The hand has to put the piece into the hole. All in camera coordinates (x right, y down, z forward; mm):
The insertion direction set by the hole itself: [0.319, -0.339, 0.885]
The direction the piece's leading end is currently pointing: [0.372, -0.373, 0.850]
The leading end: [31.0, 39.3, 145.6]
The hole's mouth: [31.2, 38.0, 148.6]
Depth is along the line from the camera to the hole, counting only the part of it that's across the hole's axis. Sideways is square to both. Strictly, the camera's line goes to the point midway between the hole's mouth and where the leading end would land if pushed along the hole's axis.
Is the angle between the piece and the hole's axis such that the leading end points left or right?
Right
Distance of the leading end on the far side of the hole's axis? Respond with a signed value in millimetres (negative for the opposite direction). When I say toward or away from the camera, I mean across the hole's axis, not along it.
0.0
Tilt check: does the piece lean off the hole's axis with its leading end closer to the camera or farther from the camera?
Closer
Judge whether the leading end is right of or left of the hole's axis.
Right
